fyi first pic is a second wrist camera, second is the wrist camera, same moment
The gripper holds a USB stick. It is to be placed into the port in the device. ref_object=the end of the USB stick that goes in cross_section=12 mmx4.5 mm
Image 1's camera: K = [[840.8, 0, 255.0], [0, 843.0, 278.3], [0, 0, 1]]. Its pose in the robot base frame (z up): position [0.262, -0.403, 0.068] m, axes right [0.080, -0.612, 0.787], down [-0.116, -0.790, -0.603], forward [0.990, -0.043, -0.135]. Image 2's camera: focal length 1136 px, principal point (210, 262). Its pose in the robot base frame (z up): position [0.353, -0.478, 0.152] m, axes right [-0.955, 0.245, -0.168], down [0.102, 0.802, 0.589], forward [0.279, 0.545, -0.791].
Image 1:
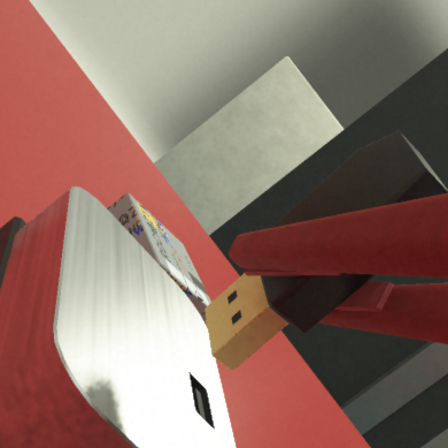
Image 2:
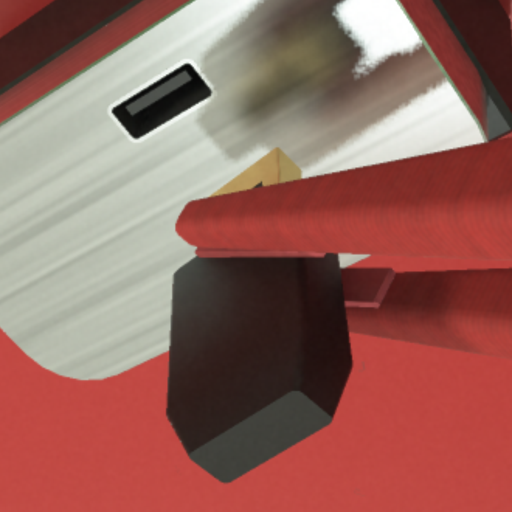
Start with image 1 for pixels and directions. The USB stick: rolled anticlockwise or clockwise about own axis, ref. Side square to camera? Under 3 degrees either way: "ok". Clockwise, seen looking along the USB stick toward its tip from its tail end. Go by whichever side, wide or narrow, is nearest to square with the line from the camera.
Anticlockwise
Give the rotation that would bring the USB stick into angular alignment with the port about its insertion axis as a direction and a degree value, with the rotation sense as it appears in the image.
clockwise 5 deg
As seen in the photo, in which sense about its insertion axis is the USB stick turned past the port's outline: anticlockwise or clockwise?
anticlockwise
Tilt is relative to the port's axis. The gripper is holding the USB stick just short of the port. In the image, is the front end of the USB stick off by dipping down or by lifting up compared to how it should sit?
down
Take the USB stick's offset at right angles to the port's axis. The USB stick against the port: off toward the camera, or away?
toward the camera
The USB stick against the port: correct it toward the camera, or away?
away
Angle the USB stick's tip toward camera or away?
toward
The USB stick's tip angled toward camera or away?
away
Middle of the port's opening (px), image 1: (201, 399)
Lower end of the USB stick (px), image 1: (217, 339)
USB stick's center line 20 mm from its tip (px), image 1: (317, 252)
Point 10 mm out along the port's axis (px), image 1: (249, 363)
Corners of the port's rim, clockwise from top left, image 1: (187, 370), (206, 389), (215, 431), (194, 411)
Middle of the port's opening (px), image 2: (161, 101)
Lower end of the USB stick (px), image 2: (250, 186)
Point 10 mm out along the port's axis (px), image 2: (143, 143)
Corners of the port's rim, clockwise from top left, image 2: (109, 109), (188, 60), (214, 93), (135, 140)
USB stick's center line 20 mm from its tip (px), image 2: (254, 297)
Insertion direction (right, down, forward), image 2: [0.17, -0.59, 0.79]
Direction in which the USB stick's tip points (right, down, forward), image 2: [0.01, -0.62, 0.78]
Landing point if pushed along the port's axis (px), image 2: (262, 139)
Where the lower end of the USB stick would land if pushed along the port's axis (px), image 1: (161, 382)
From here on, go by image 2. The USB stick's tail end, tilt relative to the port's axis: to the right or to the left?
Right
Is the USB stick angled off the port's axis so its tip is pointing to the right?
No
